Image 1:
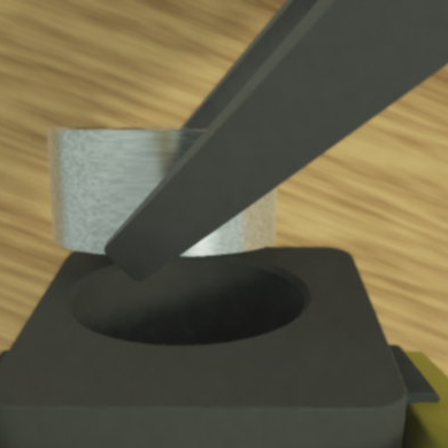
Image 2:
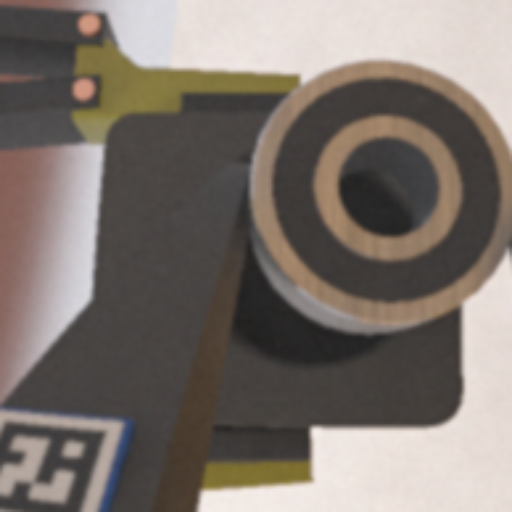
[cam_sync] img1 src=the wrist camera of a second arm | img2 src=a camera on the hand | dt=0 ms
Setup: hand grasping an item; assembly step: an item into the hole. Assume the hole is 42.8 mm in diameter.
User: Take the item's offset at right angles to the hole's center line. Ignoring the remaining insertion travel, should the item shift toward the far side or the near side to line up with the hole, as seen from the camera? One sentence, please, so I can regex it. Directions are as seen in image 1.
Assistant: It should shift toward the near side.
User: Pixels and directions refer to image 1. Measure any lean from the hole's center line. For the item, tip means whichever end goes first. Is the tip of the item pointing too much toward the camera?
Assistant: Yes
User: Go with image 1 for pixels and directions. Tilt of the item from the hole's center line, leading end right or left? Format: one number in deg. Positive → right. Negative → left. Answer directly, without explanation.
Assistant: -1
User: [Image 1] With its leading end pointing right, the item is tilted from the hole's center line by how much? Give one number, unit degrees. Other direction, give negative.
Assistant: -1
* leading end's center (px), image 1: (165, 238)
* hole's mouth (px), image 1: (188, 293)
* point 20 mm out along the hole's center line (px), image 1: (185, 185)
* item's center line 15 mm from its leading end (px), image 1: (164, 158)
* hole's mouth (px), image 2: (310, 248)
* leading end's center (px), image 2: (368, 213)
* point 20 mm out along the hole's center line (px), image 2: (301, 225)
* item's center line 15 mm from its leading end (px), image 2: (383, 194)
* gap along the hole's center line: 7.1 mm
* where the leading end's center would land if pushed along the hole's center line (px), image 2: (369, 222)
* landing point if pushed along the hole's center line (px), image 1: (166, 273)
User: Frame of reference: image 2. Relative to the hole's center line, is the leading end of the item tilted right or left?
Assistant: left
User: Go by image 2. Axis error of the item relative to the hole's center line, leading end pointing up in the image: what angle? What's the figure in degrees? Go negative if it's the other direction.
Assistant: 1
